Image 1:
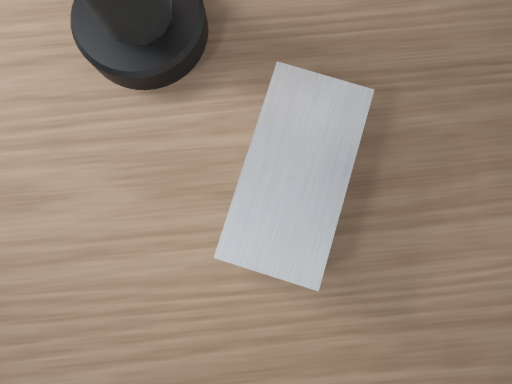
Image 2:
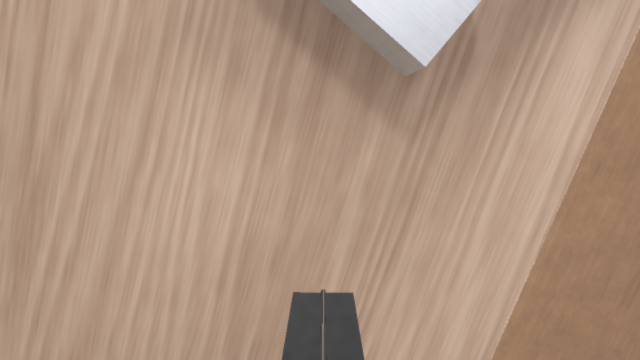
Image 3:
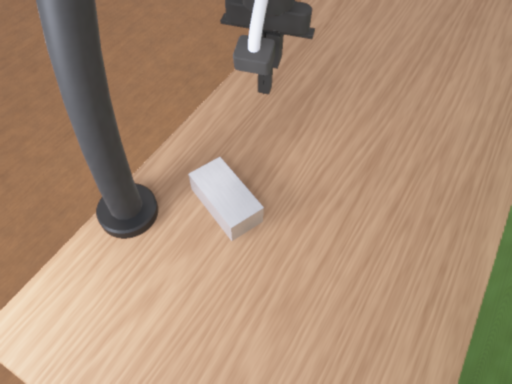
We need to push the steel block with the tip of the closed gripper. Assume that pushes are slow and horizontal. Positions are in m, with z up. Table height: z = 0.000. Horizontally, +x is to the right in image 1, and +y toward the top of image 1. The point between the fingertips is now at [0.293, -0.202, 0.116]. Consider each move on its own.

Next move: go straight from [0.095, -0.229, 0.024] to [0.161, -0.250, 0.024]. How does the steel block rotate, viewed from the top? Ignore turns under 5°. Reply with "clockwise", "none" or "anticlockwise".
anticlockwise

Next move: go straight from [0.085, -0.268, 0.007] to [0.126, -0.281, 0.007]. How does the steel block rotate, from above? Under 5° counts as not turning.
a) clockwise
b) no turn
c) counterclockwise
c

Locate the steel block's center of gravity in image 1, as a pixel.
[292, 177]

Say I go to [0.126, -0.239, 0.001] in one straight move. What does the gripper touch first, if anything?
The steel block

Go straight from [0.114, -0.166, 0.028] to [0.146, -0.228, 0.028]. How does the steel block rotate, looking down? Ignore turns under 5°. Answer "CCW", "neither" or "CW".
CW

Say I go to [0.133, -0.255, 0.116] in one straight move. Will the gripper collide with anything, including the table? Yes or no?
No

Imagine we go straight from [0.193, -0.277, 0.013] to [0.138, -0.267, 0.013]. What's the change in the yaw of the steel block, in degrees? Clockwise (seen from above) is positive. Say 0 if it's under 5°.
33

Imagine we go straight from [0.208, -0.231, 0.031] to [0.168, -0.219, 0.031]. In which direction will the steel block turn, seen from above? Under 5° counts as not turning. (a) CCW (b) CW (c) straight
a

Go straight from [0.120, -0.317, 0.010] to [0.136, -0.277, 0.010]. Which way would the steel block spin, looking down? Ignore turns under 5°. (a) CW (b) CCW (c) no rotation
c

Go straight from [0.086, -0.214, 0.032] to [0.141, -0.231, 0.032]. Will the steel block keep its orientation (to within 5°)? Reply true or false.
true

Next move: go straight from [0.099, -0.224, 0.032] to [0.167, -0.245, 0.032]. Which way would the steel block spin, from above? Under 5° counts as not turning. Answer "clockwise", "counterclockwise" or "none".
counterclockwise

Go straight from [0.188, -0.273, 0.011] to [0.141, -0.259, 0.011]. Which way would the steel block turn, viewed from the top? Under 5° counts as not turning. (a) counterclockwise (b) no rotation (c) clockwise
c

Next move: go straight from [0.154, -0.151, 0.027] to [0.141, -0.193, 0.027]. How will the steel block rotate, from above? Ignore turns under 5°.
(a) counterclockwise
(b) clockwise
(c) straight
a

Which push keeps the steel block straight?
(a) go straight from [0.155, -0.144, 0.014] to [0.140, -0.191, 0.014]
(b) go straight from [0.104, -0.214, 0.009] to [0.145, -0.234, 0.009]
(b)
